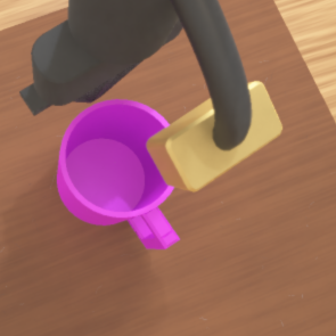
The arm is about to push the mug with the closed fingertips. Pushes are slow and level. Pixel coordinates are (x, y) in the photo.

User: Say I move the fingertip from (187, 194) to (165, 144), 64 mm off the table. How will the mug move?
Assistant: It slides, and turns counterclockwise by about 30° (seen from above).
